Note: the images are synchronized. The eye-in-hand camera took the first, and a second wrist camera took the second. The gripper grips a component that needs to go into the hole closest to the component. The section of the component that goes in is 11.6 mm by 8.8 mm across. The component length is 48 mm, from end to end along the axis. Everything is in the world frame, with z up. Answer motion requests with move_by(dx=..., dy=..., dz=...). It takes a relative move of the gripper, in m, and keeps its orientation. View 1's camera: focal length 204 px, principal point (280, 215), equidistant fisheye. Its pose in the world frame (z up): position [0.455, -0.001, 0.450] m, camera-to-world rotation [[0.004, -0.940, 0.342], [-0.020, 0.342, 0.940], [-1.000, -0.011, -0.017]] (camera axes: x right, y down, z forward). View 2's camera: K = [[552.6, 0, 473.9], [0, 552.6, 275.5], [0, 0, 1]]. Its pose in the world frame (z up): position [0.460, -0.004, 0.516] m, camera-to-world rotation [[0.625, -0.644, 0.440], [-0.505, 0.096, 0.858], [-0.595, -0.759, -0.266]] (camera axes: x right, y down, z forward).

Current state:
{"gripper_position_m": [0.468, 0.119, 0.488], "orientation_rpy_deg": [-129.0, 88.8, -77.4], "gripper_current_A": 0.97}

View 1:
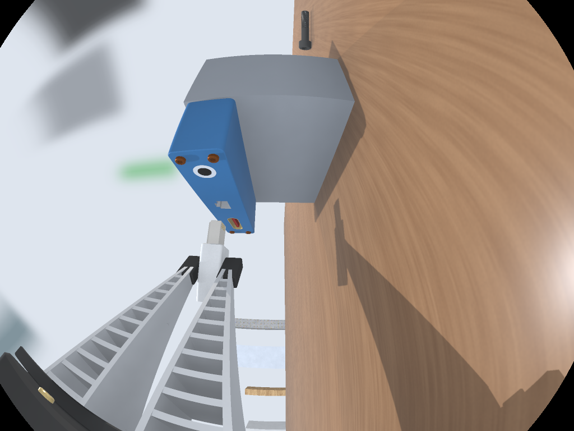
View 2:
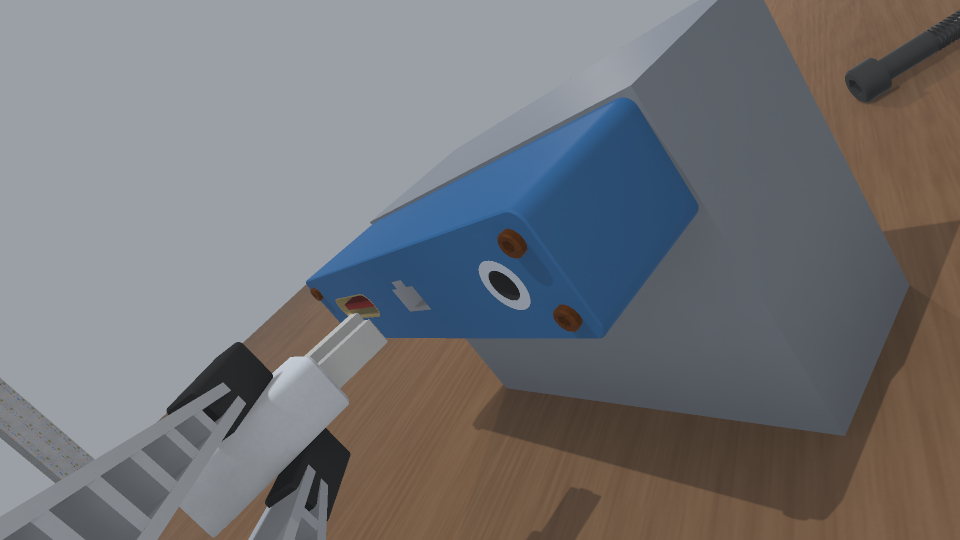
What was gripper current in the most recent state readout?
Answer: 0.97 A
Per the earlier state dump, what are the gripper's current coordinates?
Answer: [0.468, 0.119, 0.488]
